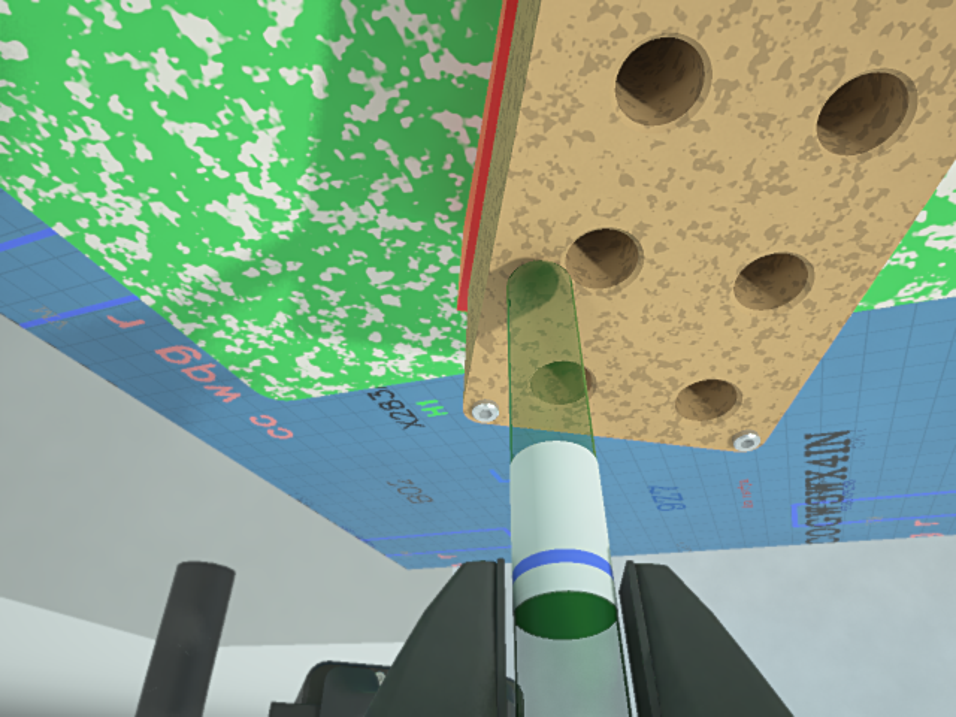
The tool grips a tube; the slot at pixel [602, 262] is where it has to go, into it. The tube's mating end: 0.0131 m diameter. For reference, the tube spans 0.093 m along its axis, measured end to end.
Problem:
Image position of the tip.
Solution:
(539, 284)

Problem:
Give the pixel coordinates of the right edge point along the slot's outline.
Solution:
(639, 257)

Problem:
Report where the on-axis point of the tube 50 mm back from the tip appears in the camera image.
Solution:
(555, 491)

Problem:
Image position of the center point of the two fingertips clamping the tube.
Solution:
(562, 574)

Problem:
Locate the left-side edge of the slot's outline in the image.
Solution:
(565, 268)

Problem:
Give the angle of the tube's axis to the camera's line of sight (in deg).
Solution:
37°

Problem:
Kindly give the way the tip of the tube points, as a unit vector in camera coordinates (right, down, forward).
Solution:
[0.02, -0.68, 0.73]

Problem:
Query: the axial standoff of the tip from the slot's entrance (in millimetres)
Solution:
2.4 mm

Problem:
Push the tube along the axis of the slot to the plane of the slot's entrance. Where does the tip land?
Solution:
(538, 277)

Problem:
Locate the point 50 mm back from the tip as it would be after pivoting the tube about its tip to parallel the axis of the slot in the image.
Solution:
(555, 491)

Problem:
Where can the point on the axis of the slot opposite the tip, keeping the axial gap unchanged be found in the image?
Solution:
(603, 269)

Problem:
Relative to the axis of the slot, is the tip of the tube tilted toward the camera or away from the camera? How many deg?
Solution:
0°

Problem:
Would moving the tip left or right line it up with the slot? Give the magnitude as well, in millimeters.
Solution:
Right, 12.8 mm

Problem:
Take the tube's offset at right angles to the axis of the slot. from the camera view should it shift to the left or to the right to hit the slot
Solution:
to the right
